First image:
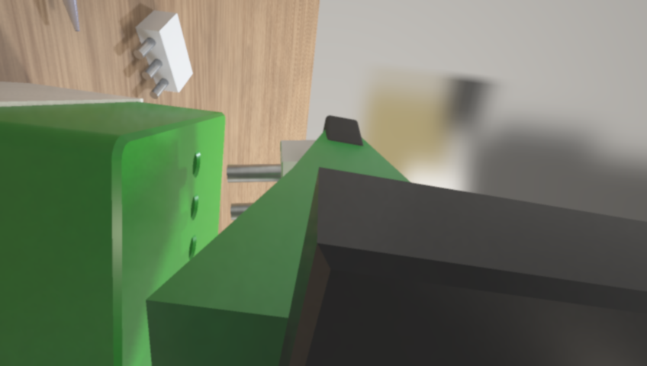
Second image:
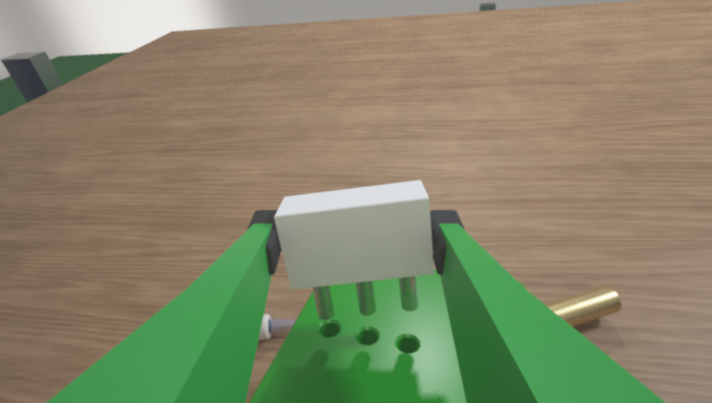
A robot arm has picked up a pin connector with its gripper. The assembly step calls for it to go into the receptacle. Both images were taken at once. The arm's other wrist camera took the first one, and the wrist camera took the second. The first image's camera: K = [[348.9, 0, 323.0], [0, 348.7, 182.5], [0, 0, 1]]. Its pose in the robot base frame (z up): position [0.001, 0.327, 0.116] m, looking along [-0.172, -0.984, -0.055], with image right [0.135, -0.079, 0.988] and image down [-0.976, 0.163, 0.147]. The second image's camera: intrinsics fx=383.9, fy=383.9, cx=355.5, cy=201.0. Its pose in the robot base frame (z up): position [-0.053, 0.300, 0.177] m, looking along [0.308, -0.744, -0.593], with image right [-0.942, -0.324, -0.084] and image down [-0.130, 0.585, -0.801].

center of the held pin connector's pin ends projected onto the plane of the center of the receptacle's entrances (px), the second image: [368, 335]
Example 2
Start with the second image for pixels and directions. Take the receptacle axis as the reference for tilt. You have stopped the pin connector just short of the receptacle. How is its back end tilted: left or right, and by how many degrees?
Left, 5°
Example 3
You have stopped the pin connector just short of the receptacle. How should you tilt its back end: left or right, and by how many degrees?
Right, 5°
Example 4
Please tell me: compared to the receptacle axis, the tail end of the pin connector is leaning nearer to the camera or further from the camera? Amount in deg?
further, 6°
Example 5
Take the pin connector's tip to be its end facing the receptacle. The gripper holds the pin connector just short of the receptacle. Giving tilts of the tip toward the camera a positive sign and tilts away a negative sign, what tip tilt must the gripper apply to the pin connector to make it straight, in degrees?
-6°
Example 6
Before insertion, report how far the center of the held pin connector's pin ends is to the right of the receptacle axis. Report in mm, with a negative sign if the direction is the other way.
0.4
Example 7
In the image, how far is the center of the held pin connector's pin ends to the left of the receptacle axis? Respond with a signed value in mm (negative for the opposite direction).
-0.4
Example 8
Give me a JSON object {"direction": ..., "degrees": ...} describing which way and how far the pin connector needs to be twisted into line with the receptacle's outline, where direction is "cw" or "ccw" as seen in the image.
{"direction": "cw", "degrees": 16}
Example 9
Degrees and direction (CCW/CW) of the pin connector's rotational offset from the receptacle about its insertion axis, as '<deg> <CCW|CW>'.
16 CCW
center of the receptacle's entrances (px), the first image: [194, 207]
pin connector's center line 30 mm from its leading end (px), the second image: [353, 214]
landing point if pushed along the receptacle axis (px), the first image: [194, 208]
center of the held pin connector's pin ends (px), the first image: [231, 211]
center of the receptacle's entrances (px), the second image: [367, 335]
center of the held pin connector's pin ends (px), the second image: [367, 310]
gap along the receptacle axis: 9.9 mm
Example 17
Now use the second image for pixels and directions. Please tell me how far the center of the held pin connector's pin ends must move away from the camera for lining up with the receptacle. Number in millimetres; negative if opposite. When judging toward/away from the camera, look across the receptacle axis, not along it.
0.0
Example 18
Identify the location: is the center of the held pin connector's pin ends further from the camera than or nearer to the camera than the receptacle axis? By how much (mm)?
0.0 mm
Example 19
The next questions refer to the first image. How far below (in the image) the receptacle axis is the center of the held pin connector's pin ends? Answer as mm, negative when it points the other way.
0.3
